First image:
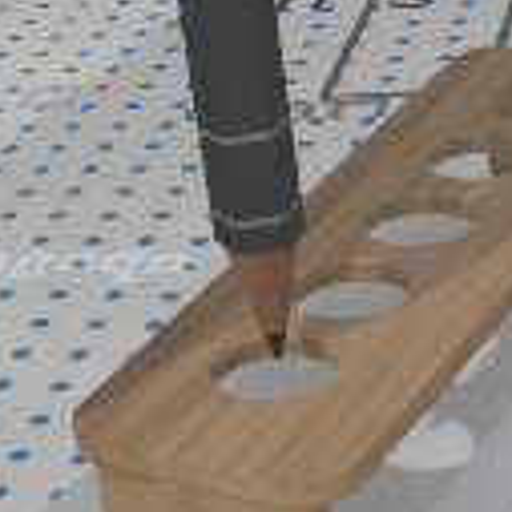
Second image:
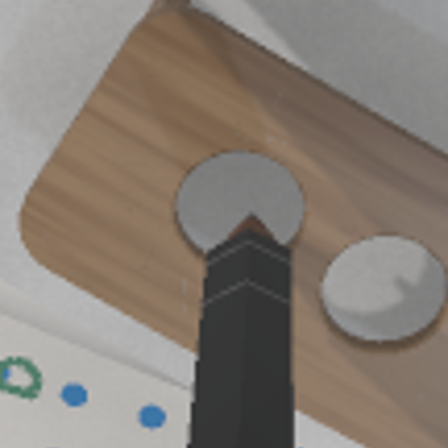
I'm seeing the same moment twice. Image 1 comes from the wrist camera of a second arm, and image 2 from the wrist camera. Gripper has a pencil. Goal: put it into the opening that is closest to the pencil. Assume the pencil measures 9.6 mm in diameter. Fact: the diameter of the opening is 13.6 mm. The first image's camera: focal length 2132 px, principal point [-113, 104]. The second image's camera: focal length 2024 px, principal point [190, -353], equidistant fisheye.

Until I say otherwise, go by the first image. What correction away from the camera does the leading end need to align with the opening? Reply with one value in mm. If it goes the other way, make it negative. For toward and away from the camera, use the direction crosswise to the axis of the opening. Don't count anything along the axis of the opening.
-1.3
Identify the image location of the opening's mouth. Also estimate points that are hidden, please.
[275, 365]
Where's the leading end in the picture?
[278, 357]
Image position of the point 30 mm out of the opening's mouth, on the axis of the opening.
[238, 110]
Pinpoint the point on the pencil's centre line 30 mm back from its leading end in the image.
[241, 103]
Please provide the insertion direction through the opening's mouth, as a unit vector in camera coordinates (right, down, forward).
[0.19, 0.91, 0.36]
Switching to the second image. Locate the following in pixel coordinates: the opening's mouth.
[240, 213]
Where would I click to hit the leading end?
[252, 217]
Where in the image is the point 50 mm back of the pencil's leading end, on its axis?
[242, 439]
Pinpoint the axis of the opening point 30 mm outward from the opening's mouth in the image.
[232, 333]
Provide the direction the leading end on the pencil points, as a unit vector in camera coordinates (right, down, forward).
[0.04, -0.10, 0.99]
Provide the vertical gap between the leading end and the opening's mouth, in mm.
0.2 mm
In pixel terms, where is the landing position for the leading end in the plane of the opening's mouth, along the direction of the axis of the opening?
[252, 216]
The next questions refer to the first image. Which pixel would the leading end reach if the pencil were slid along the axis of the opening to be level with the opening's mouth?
[278, 358]
